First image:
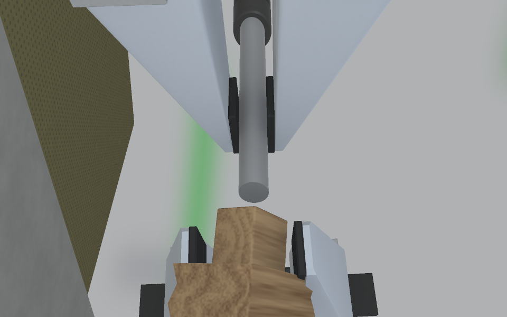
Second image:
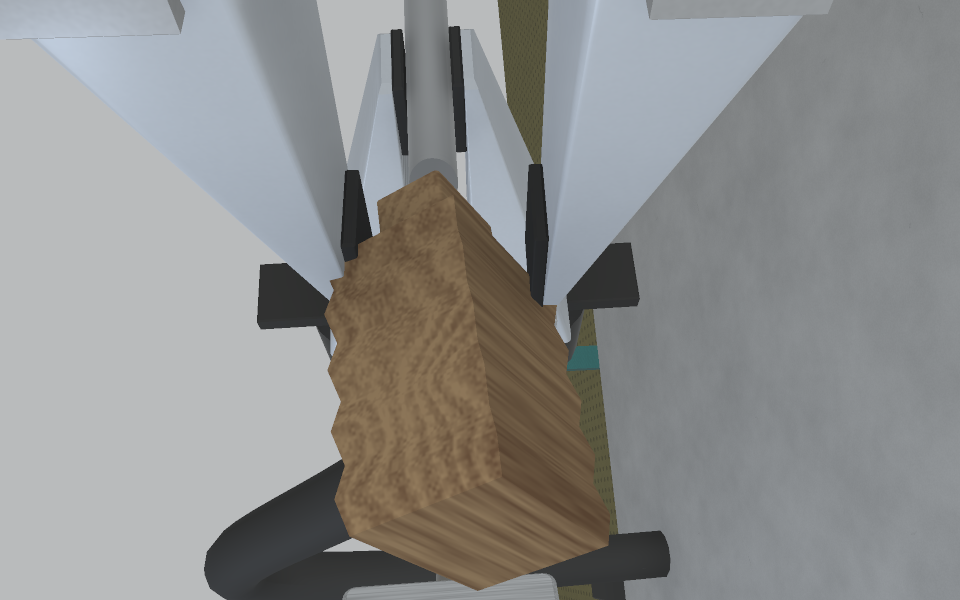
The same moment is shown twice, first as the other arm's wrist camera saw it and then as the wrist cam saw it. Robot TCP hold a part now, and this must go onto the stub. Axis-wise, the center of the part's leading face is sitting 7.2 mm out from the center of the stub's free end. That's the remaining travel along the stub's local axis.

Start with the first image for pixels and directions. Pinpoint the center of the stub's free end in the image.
x=253, y=193
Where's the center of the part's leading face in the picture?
x=253, y=214
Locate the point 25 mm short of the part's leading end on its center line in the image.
x=247, y=299
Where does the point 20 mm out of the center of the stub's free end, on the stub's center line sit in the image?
x=254, y=255
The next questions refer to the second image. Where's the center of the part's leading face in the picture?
x=435, y=214
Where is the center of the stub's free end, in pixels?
x=433, y=184
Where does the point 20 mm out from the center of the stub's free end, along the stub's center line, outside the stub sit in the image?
x=437, y=272
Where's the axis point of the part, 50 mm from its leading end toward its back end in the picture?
x=473, y=448
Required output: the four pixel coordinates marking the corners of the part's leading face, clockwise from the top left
x=374, y=201, x=436, y=167, x=492, y=227, x=434, y=256
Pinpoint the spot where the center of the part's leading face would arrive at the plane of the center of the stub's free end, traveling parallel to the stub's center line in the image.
x=434, y=183
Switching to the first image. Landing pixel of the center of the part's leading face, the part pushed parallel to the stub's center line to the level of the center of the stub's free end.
x=253, y=193
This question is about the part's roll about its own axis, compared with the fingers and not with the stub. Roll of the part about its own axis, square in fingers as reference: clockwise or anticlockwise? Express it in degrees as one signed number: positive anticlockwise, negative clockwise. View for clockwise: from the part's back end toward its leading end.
29
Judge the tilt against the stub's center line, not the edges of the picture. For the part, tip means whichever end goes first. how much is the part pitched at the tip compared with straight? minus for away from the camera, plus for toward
+8°
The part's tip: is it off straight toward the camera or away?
Toward, by 8°.
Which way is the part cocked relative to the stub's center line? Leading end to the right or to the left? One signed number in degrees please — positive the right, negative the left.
5
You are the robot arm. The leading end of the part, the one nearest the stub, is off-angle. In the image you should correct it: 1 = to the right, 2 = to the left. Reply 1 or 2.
2
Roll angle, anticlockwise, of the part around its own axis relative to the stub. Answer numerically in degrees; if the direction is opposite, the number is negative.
28
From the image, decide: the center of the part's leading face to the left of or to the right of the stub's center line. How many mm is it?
0.0 mm
